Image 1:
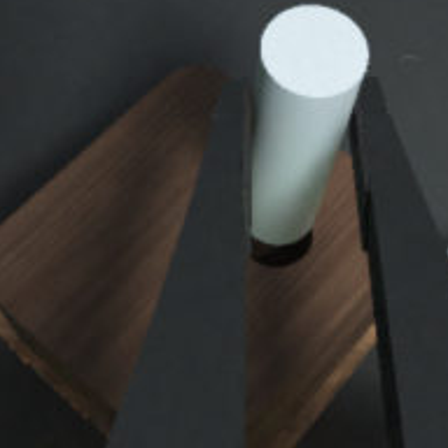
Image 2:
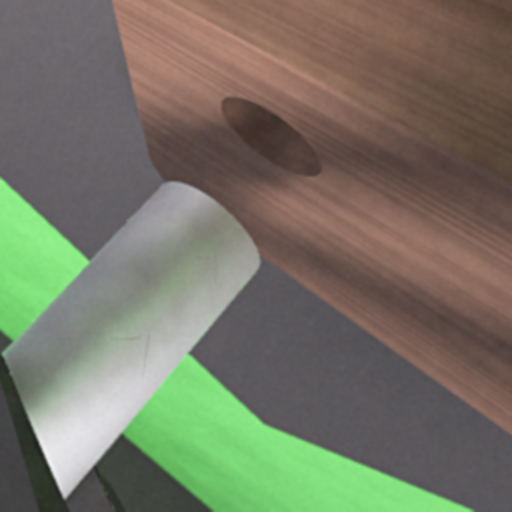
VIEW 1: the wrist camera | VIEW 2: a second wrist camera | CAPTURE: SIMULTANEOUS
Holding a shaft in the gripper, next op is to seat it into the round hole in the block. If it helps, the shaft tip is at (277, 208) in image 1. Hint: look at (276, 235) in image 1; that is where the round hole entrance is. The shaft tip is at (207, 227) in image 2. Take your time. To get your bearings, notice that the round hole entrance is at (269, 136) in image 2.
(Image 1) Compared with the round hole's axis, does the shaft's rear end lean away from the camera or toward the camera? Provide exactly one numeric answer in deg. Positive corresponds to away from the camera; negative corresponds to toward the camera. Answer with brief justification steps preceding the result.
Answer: If it were straight, the shaft would be seen about 29° from end-on
It's seen about 22° from end-on
Its rear end leans 29 - 22 = 7° toward the camera, so its leading end points away from the camera
Final answer: -7
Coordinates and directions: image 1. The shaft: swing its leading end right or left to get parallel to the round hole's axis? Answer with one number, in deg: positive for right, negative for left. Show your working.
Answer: Leading end at (277, 208)
50 mm back along its center line: (300, 112)
If it were straight, that would be at (271, 85)
The difference has a component of 27.2 px right
At about 5.19 px/mm, that's 27.2 / 5.19 = 5.2 mm
Its rear end leans asin(5.2 / 50) = 6° that way, so its leading end points left
Final answer: 6
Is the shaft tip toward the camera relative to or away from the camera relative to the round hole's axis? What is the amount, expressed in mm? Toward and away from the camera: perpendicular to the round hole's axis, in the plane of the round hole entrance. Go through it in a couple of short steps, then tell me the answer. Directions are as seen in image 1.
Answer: Image 1: leading end at (277, 208), round hole at (276, 235)
Image 2: leading end at (207, 227), round hole at (269, 136)
Let g be the gap along the axis, d the offset away from image 1's camera, and s the offset to the right in image 1
s ≈ 0.5 mm
In image 1 it looks 6.4 mm out along the axis: 0.46 g + 0.89 d = 6.4
In image 2 it looks 18.7 mm out along the axis: 0.92 g + 0.34 d - 0.2 s = 18.7
Solving: g = 22.0 mm, d = -4.2 mm
Final answer: 4.2 mm toward
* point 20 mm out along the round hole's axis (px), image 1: (274, 198)
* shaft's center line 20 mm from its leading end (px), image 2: (133, 309)
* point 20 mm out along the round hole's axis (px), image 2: (201, 216)
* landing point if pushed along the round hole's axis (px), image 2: (283, 136)
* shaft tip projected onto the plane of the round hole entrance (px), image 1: (279, 248)
